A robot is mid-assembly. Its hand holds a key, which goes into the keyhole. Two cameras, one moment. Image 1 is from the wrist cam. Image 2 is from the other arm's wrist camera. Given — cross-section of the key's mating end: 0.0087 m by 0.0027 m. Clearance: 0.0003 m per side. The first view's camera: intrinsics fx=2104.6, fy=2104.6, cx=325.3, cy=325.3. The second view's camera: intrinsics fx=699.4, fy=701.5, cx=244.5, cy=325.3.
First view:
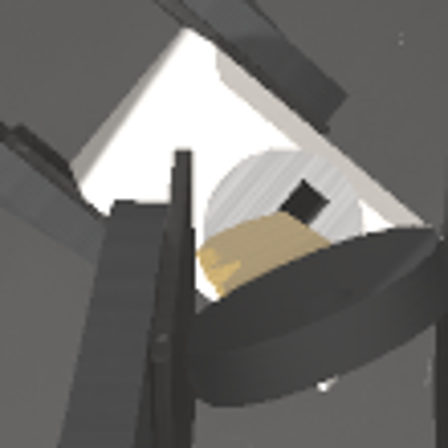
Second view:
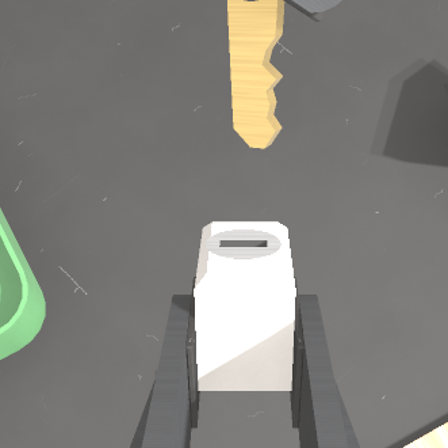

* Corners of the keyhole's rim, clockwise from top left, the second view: [220, 240], [267, 240], [267, 247], [219, 247]
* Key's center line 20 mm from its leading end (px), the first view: [282, 284]
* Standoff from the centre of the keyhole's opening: 21.0 mm
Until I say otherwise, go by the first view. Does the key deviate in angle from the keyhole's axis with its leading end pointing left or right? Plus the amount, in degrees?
2.0° left
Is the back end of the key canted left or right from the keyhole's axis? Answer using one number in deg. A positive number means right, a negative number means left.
2.0
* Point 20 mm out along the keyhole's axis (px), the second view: [243, 140]
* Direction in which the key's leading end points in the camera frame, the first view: [-0.21, -0.18, 0.96]
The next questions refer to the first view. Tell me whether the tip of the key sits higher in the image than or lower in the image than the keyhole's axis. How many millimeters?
2.5 mm higher
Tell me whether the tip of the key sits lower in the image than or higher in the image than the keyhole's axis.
Higher
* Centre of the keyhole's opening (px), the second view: [243, 243]
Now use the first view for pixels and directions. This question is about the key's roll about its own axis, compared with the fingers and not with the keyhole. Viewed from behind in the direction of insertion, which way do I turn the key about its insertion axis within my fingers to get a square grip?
Clockwise
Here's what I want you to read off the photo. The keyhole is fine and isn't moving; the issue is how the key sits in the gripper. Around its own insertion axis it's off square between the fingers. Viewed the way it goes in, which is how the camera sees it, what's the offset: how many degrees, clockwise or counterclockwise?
24.3 degrees counterclockwise
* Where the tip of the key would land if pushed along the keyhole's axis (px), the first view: [201, 204]
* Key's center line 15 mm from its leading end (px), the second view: [257, 52]
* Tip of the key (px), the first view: [234, 244]
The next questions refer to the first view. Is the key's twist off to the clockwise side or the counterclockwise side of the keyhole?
clockwise
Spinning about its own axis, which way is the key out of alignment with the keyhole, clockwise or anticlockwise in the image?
It's out clockwise.
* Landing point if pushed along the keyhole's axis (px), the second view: [259, 259]
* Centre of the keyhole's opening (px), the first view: [283, 229]
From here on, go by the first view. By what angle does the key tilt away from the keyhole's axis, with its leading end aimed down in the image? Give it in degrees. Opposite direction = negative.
1.4
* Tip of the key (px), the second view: [260, 145]
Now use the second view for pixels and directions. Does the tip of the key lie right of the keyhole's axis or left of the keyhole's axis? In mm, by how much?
3.0 mm right
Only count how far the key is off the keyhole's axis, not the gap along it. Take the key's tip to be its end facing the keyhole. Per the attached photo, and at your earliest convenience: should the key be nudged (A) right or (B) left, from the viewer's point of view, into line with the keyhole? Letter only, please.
B
